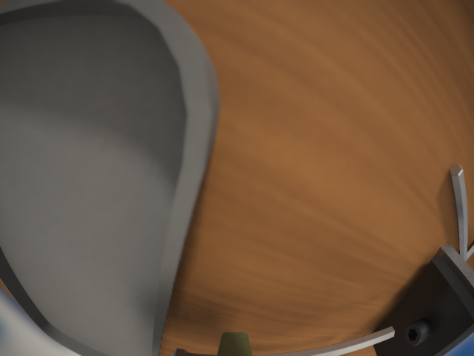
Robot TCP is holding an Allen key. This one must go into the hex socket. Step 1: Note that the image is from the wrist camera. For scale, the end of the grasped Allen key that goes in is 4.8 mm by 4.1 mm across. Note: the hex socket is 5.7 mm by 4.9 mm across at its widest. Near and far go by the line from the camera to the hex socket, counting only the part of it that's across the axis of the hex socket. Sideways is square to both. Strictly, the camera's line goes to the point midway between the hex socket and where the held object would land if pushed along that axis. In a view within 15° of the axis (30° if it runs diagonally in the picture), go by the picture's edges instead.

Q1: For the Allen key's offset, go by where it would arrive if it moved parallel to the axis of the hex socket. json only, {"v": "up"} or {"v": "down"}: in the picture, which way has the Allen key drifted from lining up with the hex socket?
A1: {"v": "up"}
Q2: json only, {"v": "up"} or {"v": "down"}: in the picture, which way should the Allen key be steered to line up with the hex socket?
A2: {"v": "down"}
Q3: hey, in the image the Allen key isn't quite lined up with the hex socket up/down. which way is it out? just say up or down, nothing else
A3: up
